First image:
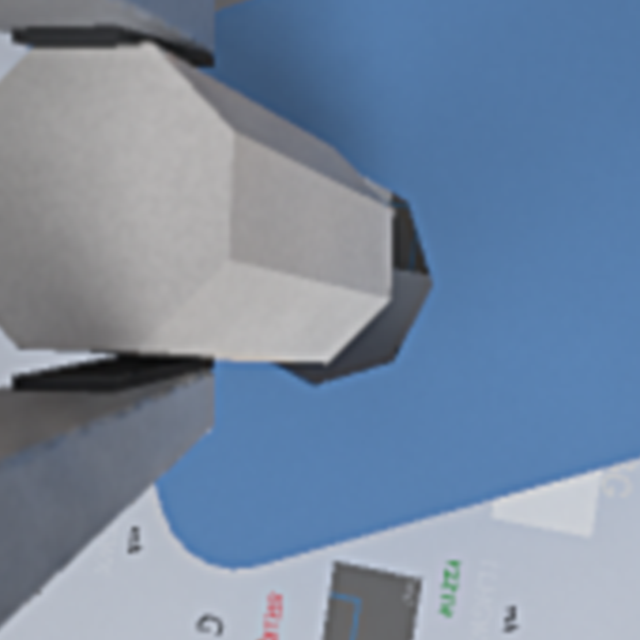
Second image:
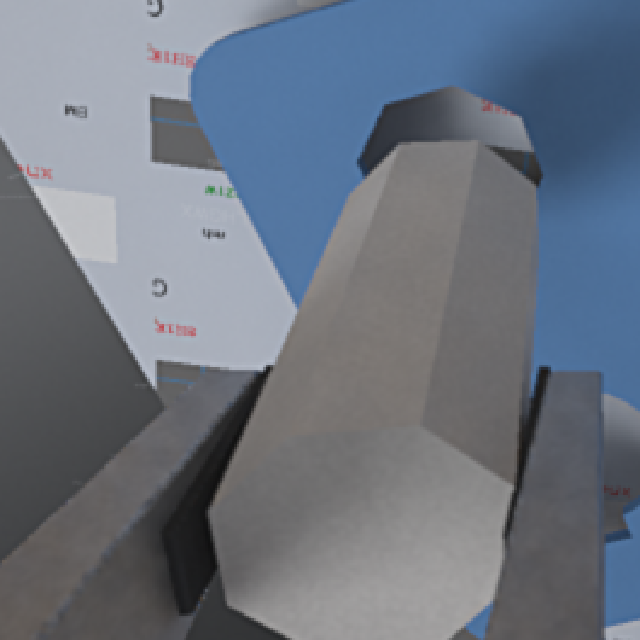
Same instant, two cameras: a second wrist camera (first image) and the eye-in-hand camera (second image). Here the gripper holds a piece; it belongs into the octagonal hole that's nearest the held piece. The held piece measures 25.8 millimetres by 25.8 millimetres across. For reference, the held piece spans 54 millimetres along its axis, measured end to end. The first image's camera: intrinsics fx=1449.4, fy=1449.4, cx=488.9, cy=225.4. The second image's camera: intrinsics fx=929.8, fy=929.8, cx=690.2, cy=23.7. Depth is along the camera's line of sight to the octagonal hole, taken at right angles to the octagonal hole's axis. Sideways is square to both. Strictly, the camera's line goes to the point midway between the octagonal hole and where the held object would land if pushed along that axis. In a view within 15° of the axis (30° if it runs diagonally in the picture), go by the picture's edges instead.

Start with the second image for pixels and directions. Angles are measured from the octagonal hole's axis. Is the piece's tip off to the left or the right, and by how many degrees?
The left, 5°

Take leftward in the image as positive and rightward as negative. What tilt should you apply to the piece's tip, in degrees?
-5°

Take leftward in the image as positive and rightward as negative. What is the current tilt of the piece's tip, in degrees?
5°

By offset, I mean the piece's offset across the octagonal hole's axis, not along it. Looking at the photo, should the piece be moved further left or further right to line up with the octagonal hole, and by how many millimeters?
Further left, 3 mm

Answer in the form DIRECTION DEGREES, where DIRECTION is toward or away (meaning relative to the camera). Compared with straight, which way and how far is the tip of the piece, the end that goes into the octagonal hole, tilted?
away 3

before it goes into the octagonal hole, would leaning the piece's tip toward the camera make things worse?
no
